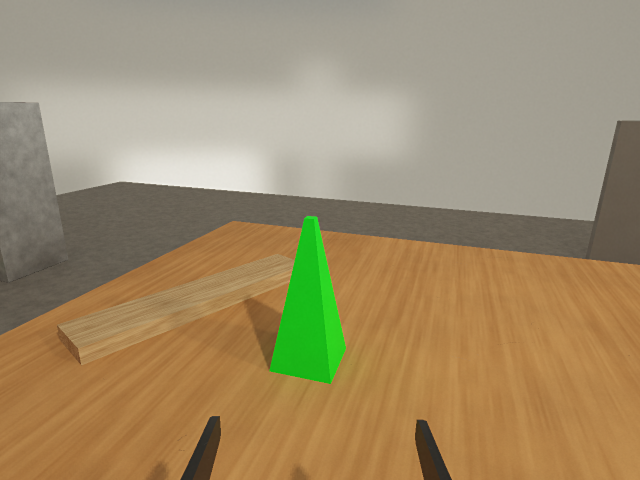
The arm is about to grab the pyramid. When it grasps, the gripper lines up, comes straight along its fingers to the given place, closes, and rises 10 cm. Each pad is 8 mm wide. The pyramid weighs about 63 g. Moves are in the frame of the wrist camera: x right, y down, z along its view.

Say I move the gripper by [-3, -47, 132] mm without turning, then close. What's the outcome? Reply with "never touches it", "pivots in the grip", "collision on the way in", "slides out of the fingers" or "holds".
holds

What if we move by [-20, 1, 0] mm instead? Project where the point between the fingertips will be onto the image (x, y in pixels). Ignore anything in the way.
[253, 430]

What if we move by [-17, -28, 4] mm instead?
[264, 329]

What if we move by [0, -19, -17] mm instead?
[317, 383]

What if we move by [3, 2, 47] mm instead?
[326, 380]

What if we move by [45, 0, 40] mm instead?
[431, 379]
